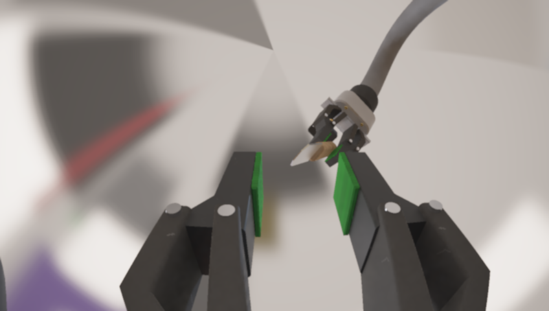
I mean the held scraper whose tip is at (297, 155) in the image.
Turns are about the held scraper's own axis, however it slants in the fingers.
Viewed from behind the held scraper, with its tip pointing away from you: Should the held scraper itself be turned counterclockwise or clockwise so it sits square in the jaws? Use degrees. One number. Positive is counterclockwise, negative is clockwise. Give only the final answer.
5.7
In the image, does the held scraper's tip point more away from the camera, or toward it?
Toward
